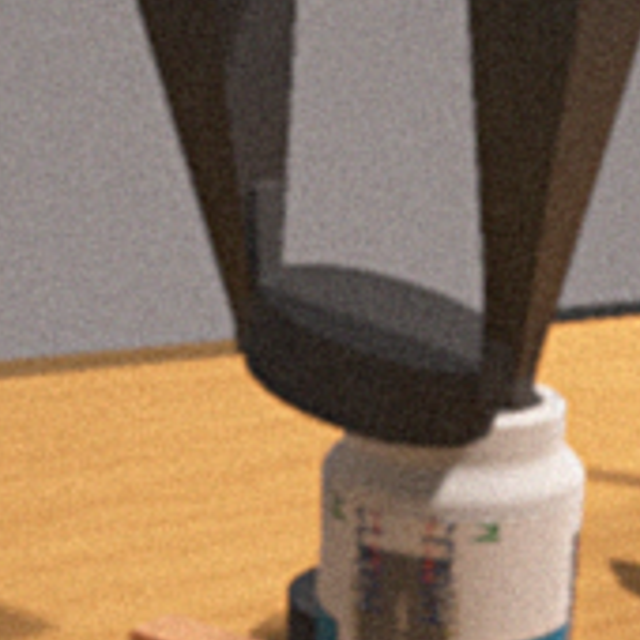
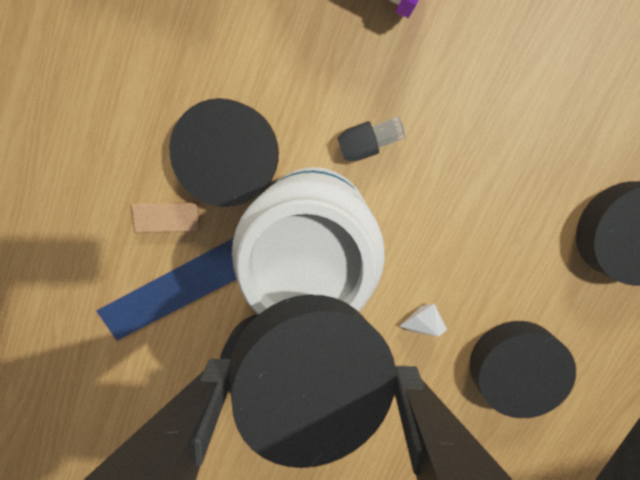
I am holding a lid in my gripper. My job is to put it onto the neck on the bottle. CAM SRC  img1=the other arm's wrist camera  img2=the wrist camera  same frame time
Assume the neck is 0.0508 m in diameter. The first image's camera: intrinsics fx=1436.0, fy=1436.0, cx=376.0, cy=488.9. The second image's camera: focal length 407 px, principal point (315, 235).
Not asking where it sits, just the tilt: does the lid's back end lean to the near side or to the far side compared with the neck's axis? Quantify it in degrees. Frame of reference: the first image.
Near side, 7°
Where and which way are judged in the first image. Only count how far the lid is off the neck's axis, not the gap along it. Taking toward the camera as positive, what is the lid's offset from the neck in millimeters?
28 mm
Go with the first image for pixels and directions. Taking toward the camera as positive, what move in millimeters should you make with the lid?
-28 mm
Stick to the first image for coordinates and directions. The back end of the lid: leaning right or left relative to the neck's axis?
Right
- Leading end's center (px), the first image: (369, 388)
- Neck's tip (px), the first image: (454, 395)
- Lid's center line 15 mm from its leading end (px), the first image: (388, 322)
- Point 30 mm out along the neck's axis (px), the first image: (460, 264)
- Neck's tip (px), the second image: (305, 270)
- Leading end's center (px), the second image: (306, 366)
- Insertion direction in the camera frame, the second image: [0.03, -0.23, 0.97]
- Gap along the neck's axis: 8 mm
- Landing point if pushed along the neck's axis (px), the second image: (307, 355)
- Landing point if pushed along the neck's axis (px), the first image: (368, 424)
